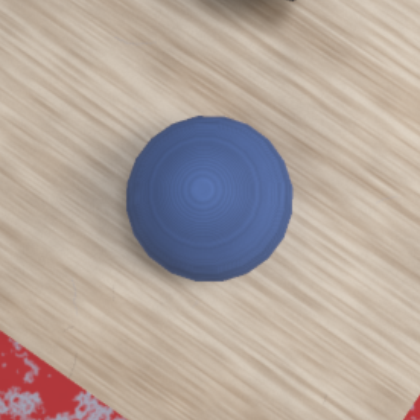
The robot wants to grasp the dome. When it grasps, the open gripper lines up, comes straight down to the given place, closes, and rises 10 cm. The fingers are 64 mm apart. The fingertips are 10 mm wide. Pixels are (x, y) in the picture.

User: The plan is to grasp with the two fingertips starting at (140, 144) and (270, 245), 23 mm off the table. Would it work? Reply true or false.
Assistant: false
